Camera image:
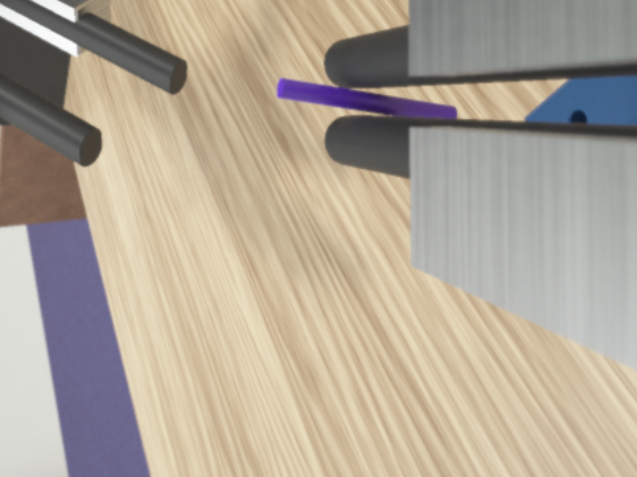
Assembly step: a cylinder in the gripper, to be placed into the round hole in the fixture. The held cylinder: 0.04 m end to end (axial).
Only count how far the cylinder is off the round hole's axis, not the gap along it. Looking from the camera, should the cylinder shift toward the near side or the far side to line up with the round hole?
Near side
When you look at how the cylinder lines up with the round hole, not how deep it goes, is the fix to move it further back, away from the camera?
No
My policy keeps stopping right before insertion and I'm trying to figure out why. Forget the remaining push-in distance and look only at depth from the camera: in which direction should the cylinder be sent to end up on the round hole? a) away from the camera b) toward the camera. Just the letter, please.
b
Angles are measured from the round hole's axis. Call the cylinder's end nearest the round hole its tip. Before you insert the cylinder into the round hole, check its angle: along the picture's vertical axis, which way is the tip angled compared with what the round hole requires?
Down
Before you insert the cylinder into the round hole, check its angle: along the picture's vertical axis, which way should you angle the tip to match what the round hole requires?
Up
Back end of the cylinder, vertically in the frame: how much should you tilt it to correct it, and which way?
11°, down
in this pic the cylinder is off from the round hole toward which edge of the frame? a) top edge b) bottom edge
a
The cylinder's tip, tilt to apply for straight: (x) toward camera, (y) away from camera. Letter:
y
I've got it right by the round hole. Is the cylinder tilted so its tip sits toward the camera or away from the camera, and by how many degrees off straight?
Tip toward the camera, 9°
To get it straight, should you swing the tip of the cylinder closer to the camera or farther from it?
farther
